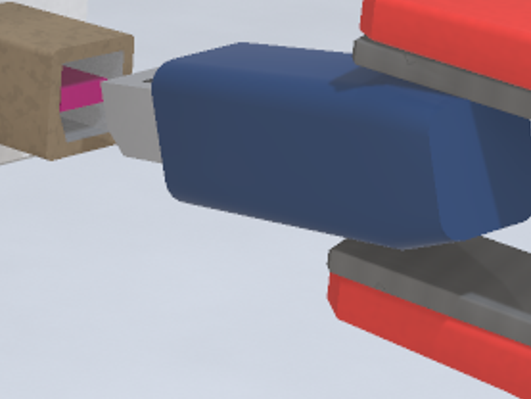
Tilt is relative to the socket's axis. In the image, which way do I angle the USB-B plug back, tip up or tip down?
Tip up

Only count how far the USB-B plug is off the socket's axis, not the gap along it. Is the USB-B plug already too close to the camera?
No

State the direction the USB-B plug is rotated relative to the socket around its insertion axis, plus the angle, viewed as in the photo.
counterclockwise, 6.4°

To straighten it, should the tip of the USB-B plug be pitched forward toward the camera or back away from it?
The tip should be pitched forward toward the camera.
